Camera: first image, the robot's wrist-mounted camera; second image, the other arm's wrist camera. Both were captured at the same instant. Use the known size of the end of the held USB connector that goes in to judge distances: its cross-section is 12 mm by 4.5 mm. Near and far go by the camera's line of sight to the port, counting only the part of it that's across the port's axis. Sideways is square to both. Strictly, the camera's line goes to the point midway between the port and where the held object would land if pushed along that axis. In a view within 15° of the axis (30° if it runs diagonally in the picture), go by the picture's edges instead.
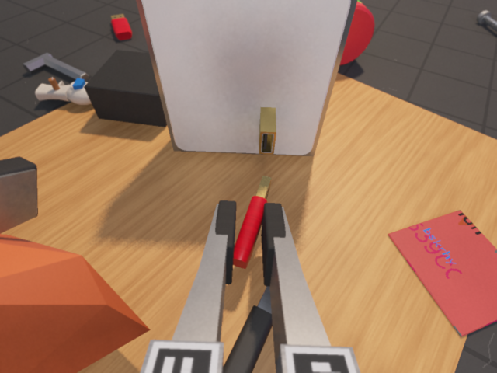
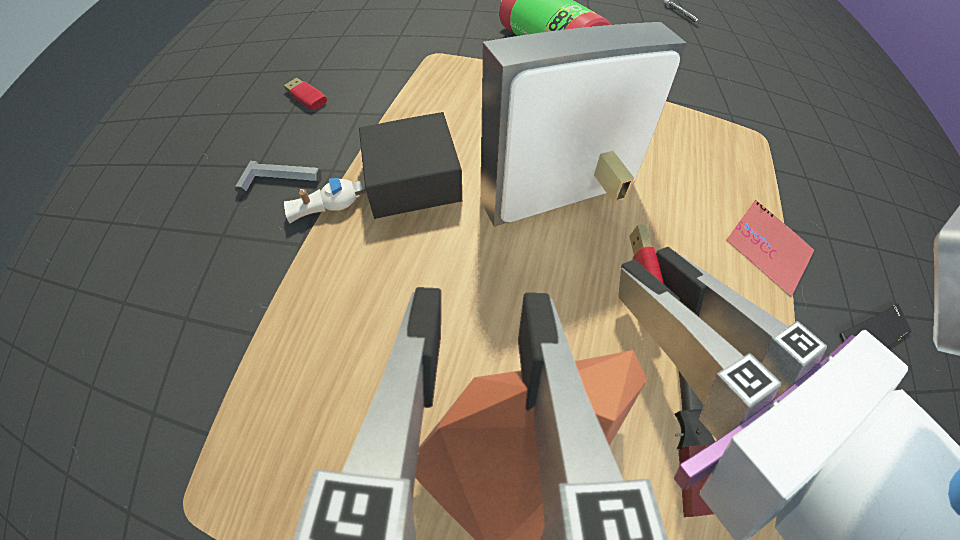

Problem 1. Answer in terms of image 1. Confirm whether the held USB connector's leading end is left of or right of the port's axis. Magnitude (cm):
0.06 cm left
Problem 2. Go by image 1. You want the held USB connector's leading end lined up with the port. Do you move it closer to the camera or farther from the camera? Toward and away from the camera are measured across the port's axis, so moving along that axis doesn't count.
Closer
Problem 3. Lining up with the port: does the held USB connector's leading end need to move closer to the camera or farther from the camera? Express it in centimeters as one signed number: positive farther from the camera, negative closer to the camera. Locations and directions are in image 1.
-0.98
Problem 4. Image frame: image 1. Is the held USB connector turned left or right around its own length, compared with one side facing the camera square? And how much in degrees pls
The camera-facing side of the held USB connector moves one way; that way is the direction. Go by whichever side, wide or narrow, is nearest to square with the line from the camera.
6.0 degrees left
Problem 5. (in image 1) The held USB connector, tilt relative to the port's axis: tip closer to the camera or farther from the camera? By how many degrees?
7.8 degrees closer
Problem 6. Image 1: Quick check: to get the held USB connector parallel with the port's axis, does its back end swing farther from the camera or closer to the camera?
Closer
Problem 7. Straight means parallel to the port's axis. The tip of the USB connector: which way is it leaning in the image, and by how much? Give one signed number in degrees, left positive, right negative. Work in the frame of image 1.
-16.5°
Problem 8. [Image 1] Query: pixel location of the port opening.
x=267, y=143
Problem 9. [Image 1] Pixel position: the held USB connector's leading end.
x=266, y=182
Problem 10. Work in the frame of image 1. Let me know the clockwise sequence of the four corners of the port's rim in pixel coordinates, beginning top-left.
x=263, y=134, x=273, y=134, x=271, y=152, x=261, y=152
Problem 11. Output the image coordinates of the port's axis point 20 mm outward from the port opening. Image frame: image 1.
x=267, y=173
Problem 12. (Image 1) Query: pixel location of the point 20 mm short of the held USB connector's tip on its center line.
x=254, y=218
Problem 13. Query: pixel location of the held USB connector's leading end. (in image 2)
x=637, y=229
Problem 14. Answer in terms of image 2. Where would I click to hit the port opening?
x=623, y=190
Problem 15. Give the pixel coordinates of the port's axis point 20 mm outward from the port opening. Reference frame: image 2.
x=646, y=221
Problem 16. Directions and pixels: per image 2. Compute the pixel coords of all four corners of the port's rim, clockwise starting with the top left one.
x=622, y=183, x=631, y=180, x=624, y=197, x=616, y=199
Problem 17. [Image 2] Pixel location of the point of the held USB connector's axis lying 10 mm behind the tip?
x=642, y=248
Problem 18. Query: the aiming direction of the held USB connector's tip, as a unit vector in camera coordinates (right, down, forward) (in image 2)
[-0.10, -0.92, 0.38]
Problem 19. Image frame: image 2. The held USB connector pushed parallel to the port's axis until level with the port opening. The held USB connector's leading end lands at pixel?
x=618, y=203
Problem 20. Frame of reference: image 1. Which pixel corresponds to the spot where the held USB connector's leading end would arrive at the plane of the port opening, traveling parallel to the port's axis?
x=266, y=157
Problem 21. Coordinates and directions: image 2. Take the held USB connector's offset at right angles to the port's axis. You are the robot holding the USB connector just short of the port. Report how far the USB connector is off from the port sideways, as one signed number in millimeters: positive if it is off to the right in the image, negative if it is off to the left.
-5.7 mm
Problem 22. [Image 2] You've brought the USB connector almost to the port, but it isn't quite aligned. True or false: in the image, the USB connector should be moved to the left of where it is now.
False
